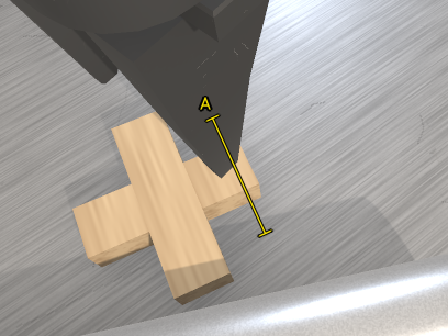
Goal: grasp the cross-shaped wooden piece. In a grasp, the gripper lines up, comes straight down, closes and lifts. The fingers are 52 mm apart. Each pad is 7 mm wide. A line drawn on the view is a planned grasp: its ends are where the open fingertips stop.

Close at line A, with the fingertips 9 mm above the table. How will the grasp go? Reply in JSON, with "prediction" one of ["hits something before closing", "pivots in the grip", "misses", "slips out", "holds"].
{"prediction": "holds"}
